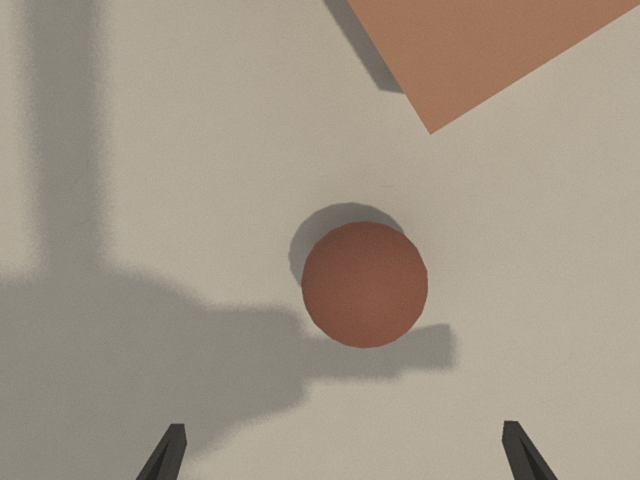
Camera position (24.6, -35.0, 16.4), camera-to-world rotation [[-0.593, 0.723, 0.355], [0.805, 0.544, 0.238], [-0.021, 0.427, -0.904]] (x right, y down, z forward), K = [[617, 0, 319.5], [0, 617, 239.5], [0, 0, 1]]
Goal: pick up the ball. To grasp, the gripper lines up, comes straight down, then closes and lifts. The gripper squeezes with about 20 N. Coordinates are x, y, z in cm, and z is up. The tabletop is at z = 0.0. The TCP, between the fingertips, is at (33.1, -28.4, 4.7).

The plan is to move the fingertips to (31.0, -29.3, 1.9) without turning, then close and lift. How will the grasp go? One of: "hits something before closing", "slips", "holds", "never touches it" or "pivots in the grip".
holds

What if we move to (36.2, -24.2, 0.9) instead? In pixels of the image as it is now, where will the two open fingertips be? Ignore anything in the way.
(269, 466) and (501, 465)

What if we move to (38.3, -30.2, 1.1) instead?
(79, 425) and (320, 423)

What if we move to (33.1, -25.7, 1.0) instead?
(286, 391) and (538, 388)
